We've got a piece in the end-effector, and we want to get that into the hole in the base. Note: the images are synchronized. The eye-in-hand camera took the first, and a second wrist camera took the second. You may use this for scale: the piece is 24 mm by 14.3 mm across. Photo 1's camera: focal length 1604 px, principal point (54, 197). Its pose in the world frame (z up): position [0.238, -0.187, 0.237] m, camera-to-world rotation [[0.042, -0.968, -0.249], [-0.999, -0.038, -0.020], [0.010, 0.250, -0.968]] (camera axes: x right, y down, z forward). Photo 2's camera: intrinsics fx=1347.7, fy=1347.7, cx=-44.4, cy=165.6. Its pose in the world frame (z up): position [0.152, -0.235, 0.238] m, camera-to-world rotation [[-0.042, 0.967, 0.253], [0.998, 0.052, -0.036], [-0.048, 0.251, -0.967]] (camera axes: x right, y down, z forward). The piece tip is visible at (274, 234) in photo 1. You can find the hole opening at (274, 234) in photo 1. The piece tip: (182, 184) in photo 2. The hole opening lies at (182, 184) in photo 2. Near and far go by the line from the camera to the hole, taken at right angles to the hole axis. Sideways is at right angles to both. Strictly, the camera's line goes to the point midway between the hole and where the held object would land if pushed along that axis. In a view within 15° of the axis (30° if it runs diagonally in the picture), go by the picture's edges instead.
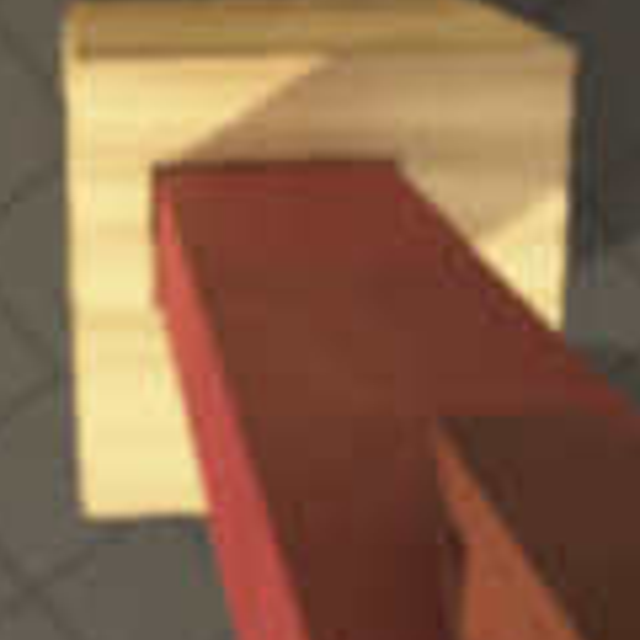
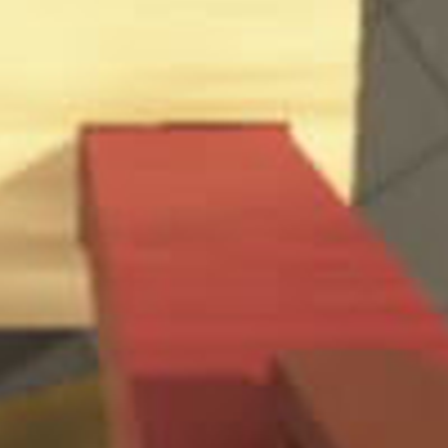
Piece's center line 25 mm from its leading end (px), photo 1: (316, 310)
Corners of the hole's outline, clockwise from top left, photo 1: (149, 163), (400, 155), (396, 302), (151, 310)
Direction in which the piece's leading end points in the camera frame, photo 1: [-0.01, -0.24, 0.97]
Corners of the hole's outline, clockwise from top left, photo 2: (77, 123), (290, 119), (286, 244), (78, 247)
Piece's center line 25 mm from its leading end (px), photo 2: (210, 250)
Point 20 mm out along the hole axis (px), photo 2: (204, 234)
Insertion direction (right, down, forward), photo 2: [0.05, -0.25, 0.97]
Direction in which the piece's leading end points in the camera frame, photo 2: [0.05, -0.26, 0.96]
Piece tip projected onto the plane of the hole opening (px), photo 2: (182, 184)
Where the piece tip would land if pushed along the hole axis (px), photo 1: (274, 233)

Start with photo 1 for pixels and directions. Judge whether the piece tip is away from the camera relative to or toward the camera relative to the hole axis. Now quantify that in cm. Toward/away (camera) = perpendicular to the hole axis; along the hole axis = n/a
0.00 cm
